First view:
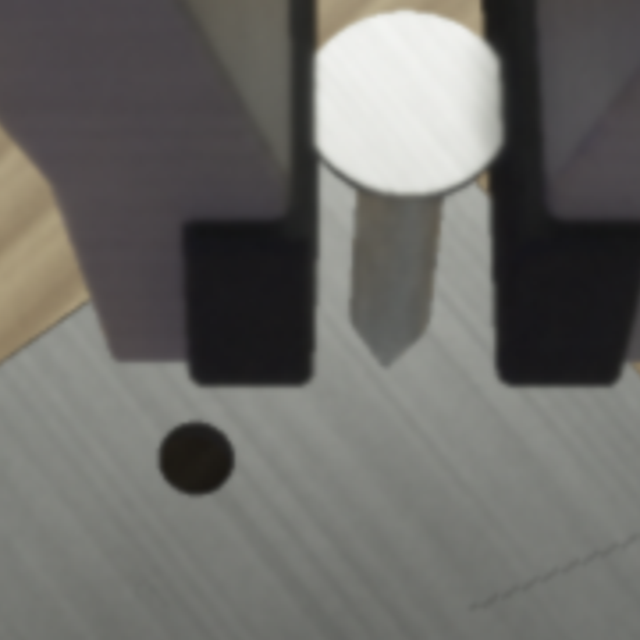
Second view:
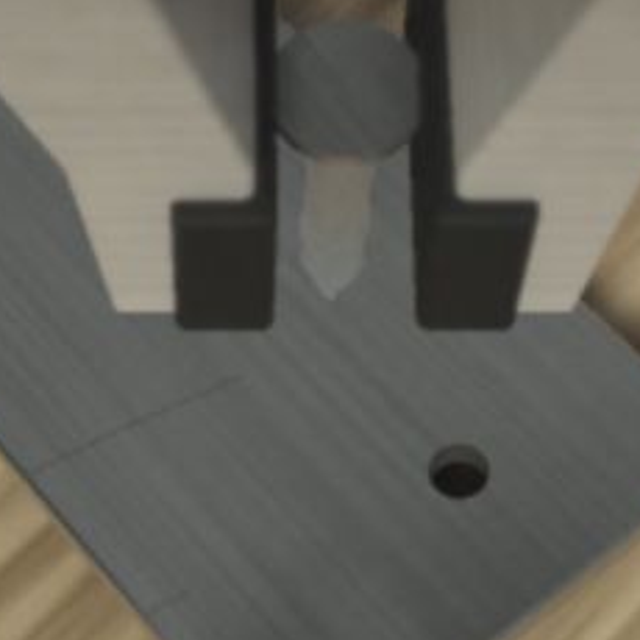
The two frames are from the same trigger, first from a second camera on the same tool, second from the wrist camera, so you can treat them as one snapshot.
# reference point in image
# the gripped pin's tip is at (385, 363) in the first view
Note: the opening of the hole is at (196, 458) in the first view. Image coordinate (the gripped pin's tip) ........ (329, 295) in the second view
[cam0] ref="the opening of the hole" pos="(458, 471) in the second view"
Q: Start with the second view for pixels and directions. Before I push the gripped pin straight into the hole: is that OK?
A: Not yet. Swing the gripped pin's back end 5° left and 6° away from the camera, pivoting on its bottom. Shift the gripped pin 8.6 mm right and 1.9 mm toward the camera. Then push it straight in.
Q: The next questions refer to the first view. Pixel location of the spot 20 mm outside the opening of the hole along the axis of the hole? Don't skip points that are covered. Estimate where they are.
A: (220, 351)
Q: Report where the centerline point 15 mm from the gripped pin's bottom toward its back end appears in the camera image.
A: (396, 237)
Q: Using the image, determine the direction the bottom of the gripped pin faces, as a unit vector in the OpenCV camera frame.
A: [0.00, 0.48, 0.87]
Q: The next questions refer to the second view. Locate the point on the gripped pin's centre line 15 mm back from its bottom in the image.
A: (337, 195)
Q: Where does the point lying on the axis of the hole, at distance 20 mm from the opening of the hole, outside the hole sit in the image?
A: (456, 341)
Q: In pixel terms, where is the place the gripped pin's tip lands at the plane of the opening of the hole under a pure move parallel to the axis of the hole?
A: (344, 454)
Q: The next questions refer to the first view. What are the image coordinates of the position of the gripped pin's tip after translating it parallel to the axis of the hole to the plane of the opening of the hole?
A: (338, 490)
